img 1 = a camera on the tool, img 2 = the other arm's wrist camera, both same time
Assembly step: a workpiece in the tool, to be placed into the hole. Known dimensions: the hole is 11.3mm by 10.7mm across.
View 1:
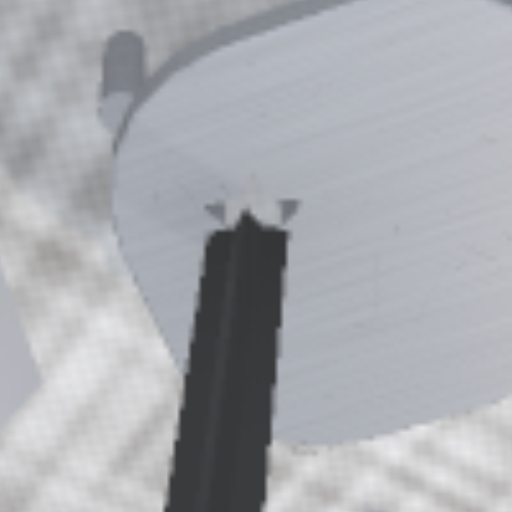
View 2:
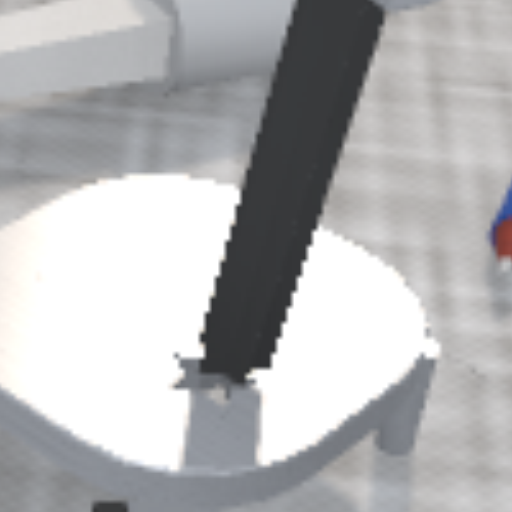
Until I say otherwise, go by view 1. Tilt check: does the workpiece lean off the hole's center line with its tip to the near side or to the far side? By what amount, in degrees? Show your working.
If it were straight, the workpiece would be seen about 32° from end-on
It's seen about 34° from end-on
Its tail end leans 34 - 32 = 2° to the far side, so its tip points to the near side
So: near side, 2 deg
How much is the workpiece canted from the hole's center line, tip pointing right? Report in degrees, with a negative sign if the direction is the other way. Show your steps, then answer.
Tip at (249, 240)
30 mm back along its center line: (228, 416)
If it were straight, that would be at (259, 406)
The difference has a component of 31.6 px left
At about 10.39 px/mm, that's 31.6 / 10.39 = 3.0 mm
Its tail end leans asin(3.0 / 30) = 6° that way, so its tip points right
So: 6
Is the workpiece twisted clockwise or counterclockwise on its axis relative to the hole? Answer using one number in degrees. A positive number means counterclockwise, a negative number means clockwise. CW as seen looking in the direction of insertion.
3
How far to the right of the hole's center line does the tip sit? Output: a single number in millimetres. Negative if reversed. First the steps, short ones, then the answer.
Tip at (249, 240), hole at (253, 218)
Gap along the axis ≈ 1.4 mm
Pushed straight in, it lands at (249, 233)
Its miss has a component of 5.8 px left
Scale that way ≈ 8.98 px/mm
Offset = 5.8 / 8.98 = 0.6 mm
So: -0.6
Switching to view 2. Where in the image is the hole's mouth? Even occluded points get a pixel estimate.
(211, 376)
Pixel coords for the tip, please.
(229, 365)
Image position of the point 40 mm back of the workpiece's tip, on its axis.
(319, 70)
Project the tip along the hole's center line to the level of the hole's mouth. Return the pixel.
(227, 374)
